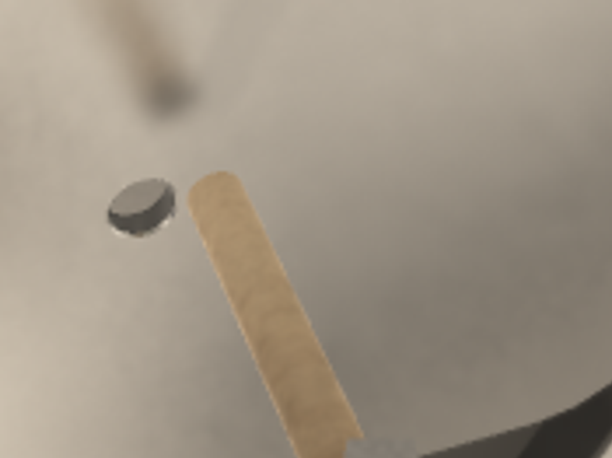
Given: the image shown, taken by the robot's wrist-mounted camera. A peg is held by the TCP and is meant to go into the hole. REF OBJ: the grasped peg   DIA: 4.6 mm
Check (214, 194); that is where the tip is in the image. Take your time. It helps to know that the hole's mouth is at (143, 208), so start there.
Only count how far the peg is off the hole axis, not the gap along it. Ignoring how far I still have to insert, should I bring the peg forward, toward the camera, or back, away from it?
I should bring it back.
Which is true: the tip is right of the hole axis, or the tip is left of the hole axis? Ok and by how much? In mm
right, 5.6 mm
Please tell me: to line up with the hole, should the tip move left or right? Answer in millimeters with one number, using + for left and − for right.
5.6
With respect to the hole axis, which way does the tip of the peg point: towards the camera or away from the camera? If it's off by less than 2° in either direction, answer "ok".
ok
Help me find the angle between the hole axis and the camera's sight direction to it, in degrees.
45°
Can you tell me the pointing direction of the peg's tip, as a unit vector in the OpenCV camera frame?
[-0.37, -0.48, 0.79]
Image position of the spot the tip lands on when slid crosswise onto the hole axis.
(165, 260)
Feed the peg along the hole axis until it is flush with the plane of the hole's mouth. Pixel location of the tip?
(191, 145)
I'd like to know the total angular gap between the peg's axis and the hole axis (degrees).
1°
